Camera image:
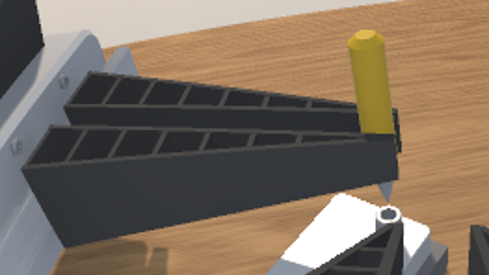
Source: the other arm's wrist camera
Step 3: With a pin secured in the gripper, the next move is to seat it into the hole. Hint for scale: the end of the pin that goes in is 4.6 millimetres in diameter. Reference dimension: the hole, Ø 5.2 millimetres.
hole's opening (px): x=388, y=214
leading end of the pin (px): x=387, y=201
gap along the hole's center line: 4.9 mm
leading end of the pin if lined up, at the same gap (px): x=387, y=203
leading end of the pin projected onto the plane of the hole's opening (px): x=388, y=212

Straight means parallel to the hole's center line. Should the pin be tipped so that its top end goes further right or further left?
right

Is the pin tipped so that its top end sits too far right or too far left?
left
